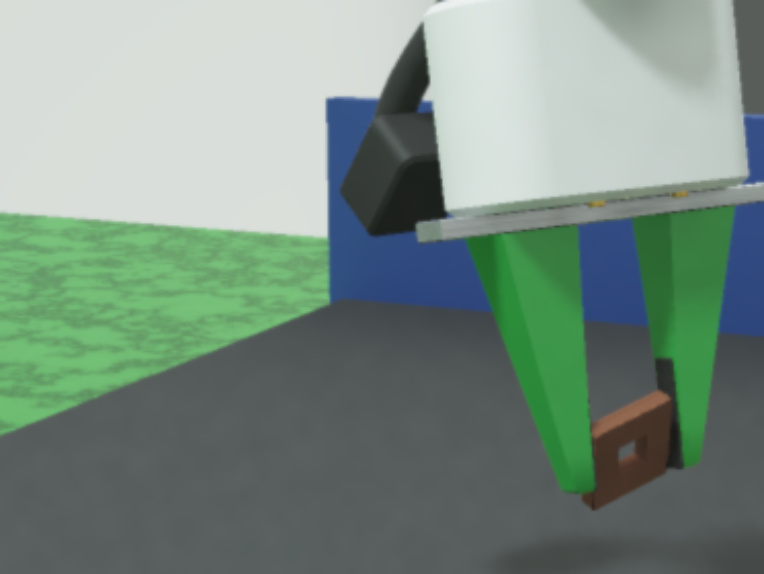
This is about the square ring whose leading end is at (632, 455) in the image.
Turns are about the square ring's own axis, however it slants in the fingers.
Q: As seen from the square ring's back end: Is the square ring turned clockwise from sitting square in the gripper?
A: Yes

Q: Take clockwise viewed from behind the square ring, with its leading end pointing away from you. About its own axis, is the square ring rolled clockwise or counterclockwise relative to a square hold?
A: Clockwise

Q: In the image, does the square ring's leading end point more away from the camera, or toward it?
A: Toward

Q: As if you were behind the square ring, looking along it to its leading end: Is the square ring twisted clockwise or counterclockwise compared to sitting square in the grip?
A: Clockwise
